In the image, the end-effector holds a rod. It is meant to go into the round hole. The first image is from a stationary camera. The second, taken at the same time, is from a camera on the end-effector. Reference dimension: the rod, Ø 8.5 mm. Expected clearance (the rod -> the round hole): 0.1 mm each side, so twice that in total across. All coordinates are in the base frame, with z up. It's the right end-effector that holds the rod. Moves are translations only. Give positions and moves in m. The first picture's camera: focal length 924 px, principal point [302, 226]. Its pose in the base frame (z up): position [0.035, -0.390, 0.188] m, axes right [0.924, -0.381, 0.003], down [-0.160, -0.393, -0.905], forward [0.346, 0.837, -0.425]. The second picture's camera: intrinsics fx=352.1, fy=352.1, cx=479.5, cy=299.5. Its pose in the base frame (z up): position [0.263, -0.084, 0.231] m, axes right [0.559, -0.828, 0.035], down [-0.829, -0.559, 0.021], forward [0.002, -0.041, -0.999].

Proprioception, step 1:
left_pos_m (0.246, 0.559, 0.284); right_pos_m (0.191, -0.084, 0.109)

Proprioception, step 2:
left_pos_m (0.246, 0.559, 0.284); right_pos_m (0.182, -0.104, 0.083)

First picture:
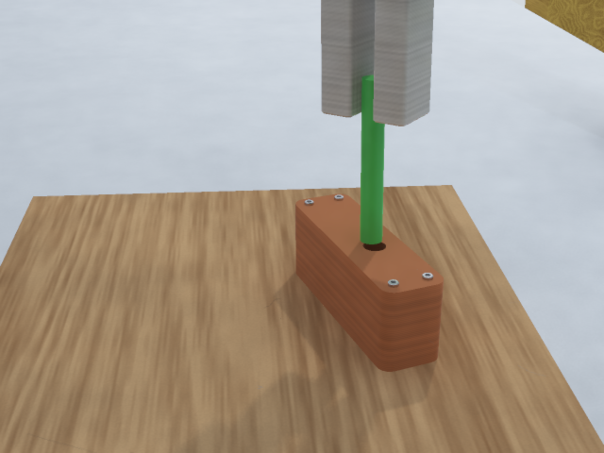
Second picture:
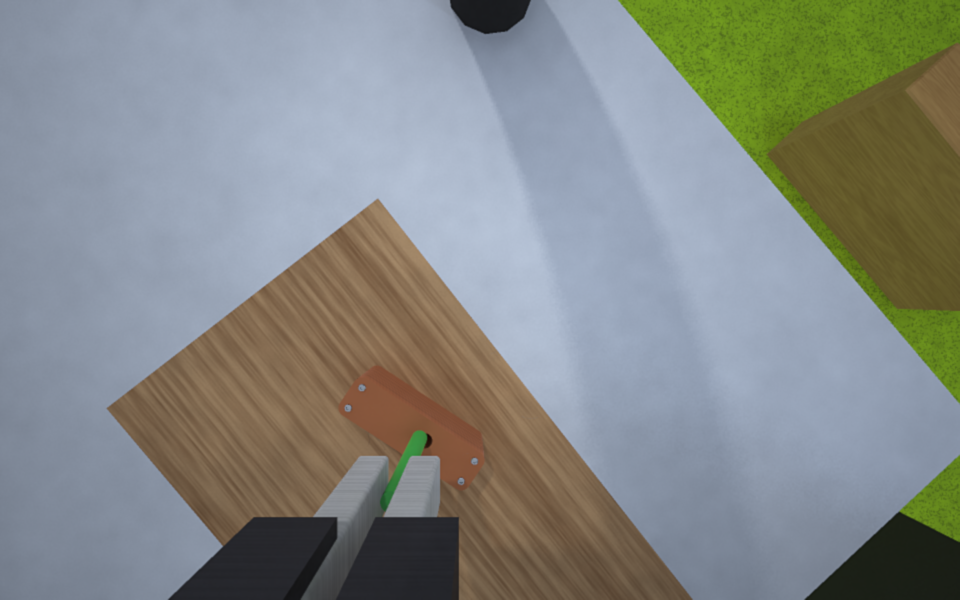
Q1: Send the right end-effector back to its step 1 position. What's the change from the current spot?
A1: (0.009, 0.020, 0.026)
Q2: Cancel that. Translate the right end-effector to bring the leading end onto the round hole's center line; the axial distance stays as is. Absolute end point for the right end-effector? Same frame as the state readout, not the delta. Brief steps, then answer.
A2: Now at (0.182, -0.104, 0.083)
Move by (0.000, -0.003, 0.000)
x: 0.182 + 0.000 = 0.182
y: -0.104 - 0.003 = -0.107
z: 0.083 + 0.000 = 0.083
So: (0.182, -0.107, 0.083)
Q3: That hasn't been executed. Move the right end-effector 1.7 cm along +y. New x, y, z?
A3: (0.182, -0.087, 0.083)
